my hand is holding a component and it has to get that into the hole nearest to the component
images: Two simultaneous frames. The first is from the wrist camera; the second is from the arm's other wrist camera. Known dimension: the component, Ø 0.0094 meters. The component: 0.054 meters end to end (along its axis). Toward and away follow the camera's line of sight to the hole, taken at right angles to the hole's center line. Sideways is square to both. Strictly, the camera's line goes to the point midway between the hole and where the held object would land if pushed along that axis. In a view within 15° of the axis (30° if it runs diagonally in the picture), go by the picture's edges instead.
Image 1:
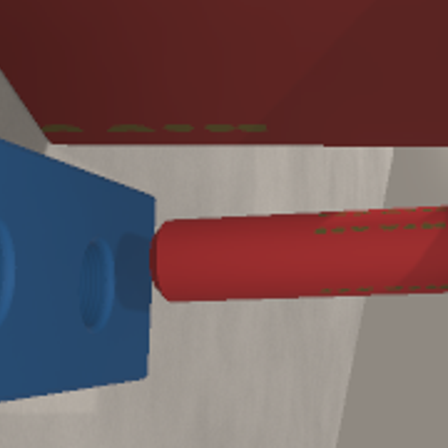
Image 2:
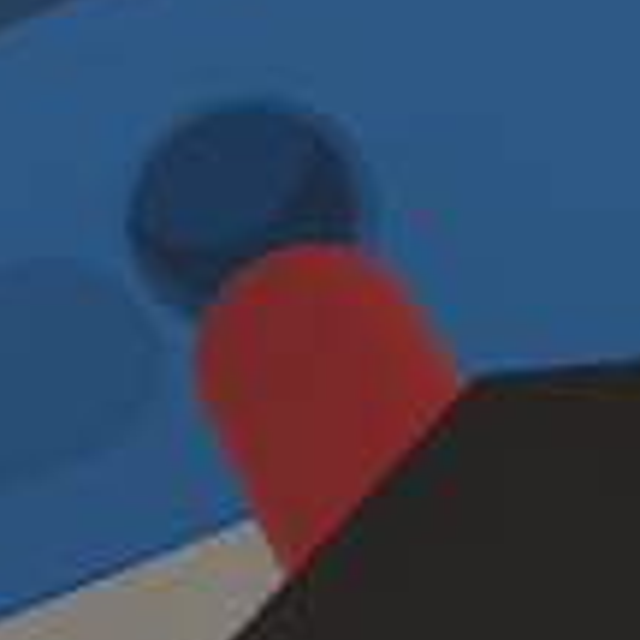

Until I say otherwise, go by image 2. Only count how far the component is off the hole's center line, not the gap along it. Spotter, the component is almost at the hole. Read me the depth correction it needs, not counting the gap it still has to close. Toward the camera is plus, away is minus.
+2.9 mm
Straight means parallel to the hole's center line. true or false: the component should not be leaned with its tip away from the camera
false
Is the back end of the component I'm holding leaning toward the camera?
No.
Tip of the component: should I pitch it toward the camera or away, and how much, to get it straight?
Away, 4°
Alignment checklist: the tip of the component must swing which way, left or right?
right
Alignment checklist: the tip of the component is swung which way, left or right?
left
